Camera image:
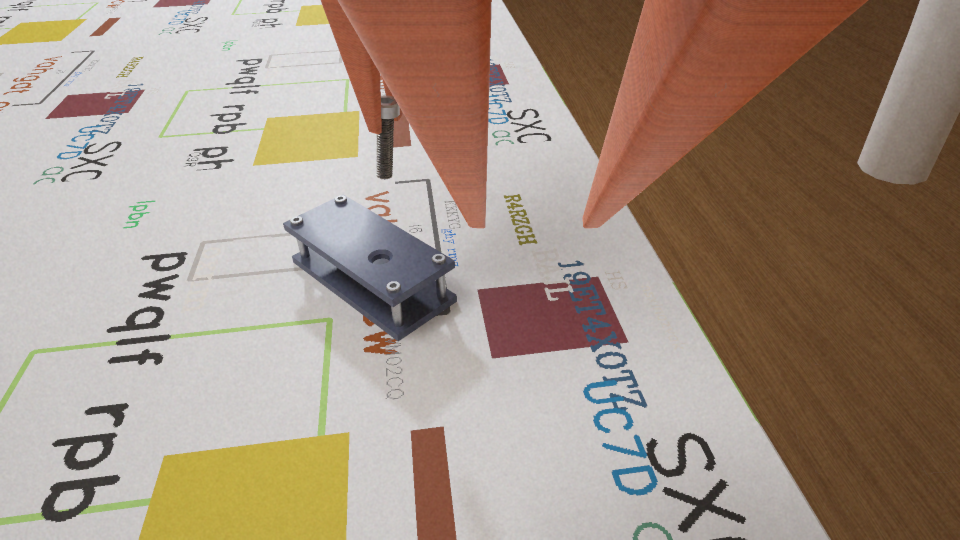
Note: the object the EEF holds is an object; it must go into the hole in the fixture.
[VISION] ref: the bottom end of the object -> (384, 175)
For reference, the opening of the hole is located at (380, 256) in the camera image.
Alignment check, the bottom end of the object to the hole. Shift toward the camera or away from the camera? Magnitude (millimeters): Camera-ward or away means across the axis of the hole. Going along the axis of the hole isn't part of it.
11 mm toward
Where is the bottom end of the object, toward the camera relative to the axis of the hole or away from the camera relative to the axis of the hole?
away
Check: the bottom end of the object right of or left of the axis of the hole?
right
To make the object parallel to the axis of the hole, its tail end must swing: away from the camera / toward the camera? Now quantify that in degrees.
1.6 degrees away
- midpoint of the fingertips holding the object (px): (386, 126)
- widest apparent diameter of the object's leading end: 16 px
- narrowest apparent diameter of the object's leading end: 8 px
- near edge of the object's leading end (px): (384, 179)
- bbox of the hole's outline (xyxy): [371, 251, 389, 262]
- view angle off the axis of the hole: 53.4 degrees
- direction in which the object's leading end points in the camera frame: [-0.11, 0.78, 0.62]
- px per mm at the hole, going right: 2.0
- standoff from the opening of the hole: 39 mm
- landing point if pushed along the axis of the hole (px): (393, 241)
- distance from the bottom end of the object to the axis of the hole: 14 mm
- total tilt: 7.7 degrees
